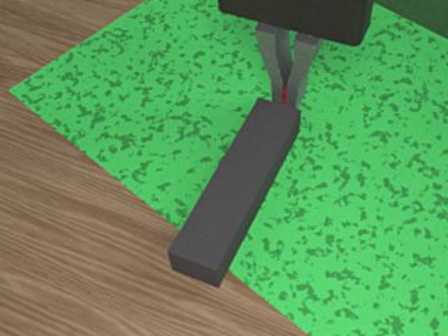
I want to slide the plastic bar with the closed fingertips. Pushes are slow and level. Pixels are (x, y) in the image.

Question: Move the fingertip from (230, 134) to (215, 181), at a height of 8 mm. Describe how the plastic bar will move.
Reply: It slides along with almost no turn.
